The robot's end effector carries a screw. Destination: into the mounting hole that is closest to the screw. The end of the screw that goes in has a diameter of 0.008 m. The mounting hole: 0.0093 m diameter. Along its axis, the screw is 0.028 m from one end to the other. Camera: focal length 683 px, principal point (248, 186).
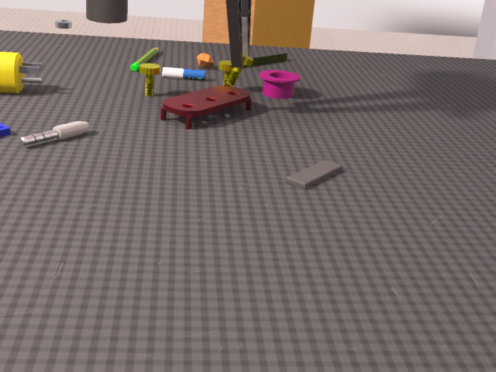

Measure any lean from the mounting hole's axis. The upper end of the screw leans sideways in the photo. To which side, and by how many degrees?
Right, 21°
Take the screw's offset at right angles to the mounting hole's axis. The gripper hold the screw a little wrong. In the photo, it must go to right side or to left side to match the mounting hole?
Right side
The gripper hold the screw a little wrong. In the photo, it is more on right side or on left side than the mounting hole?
Left side
